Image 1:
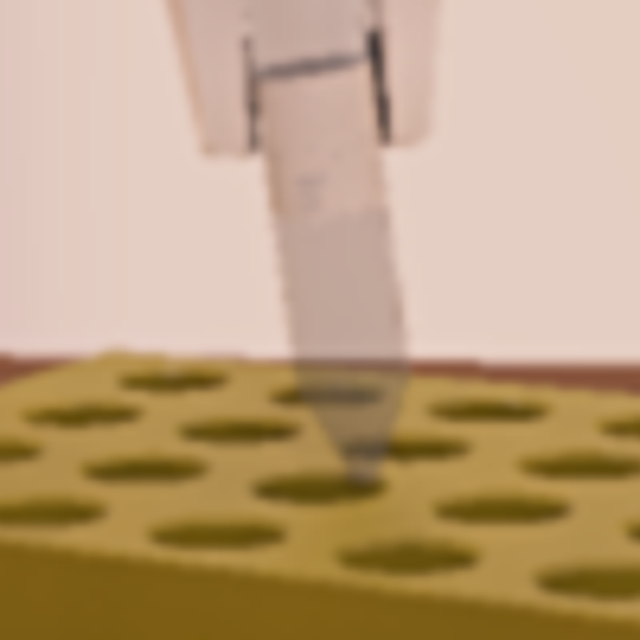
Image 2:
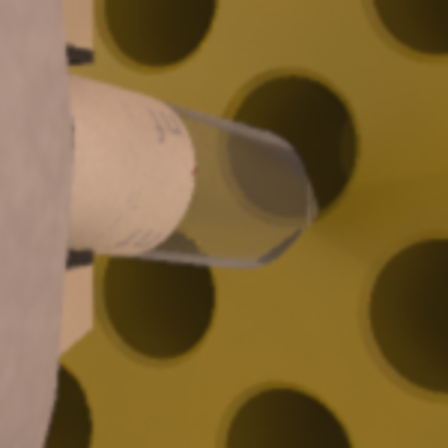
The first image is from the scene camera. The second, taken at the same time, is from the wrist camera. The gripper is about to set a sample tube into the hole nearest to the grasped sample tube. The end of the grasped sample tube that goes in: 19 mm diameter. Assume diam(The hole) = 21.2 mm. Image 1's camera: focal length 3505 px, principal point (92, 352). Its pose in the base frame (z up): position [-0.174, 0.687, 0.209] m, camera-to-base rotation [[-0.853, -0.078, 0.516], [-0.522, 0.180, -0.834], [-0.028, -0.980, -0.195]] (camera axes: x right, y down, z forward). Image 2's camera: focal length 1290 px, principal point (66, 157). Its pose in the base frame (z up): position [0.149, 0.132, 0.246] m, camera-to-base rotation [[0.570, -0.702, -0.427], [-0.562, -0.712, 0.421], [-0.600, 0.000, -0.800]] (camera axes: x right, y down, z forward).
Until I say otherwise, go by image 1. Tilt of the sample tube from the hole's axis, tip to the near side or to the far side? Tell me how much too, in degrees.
far side, 2°

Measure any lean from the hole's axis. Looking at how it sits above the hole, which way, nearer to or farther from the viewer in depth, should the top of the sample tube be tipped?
Away from the viewer

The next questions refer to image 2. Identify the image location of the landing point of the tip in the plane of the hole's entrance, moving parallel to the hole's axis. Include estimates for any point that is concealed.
(303, 210)

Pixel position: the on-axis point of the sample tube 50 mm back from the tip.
(104, 170)

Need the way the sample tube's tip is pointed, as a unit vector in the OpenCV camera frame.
[0.60, 0.12, 0.79]

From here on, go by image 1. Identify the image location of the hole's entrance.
(317, 487)

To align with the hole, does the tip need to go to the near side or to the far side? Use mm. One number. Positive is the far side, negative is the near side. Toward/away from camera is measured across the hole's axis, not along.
-5.5

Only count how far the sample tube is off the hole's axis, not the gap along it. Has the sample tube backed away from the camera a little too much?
Yes

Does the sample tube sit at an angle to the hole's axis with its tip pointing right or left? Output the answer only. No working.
right

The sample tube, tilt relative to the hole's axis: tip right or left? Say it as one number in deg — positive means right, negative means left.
7

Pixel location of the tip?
(366, 476)

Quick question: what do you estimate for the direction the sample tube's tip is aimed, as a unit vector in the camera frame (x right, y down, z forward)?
[0.15, 0.96, 0.23]

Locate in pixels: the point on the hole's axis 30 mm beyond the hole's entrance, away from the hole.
(315, 306)

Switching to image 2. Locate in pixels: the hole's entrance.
(286, 146)

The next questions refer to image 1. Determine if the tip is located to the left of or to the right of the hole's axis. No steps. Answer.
right

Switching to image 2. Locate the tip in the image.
(302, 210)

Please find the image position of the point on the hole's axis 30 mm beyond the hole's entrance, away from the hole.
(177, 145)

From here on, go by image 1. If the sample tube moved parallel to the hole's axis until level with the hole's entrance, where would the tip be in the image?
(366, 479)
